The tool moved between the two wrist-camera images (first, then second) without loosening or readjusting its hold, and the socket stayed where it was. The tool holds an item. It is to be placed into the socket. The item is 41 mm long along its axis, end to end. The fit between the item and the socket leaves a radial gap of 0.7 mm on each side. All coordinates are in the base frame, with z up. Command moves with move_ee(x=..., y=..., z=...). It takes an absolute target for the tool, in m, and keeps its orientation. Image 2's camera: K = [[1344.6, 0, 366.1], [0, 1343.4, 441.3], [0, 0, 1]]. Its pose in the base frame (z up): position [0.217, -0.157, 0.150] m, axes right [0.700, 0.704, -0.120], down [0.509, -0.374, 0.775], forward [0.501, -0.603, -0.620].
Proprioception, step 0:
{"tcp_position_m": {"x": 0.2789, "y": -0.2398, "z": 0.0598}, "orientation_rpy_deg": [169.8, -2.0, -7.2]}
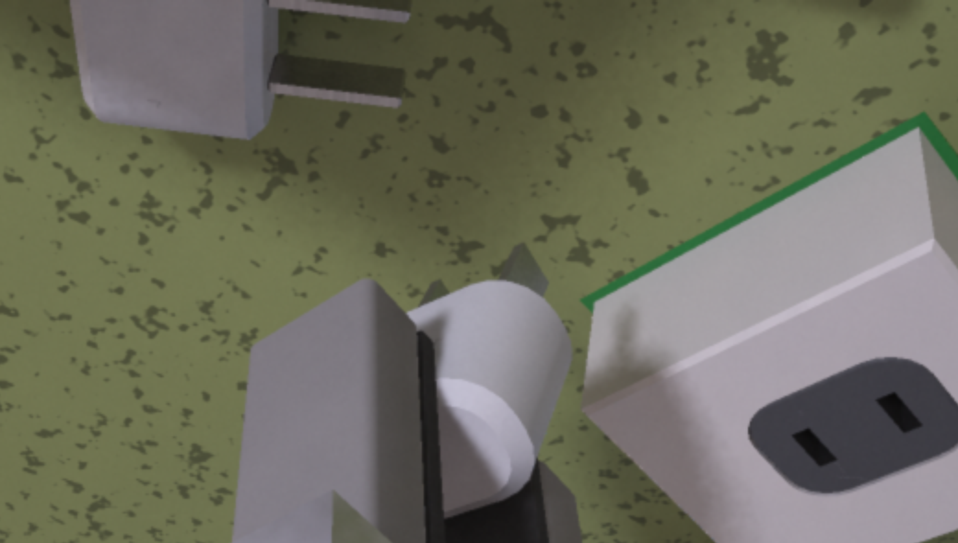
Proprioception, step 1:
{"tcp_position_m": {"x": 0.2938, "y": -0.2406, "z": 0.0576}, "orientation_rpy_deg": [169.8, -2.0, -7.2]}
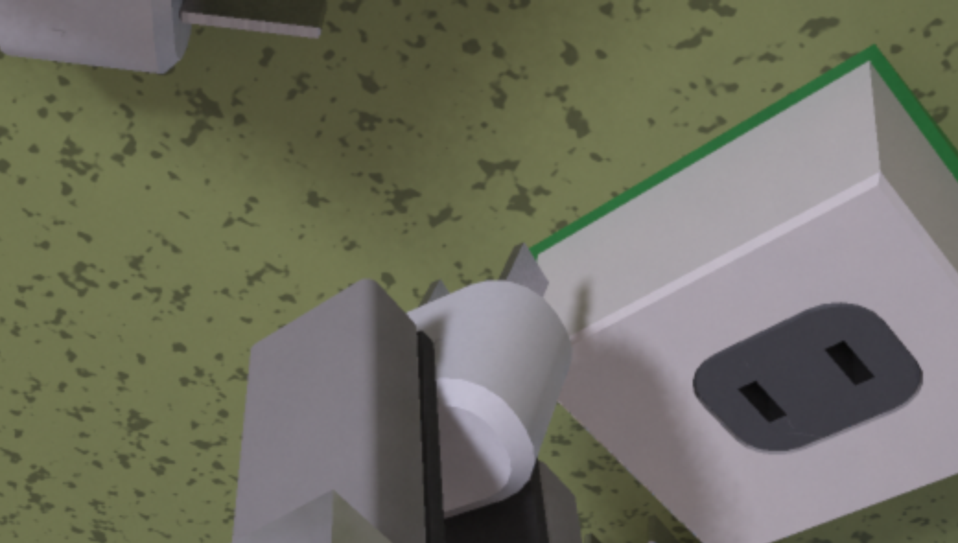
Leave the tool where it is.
move_ee(x=0.2938, y=-0.2406, z=0.0576)
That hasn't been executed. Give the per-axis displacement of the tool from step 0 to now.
{"x": 0.0149, "y": -0.0008, "z": -0.0022}
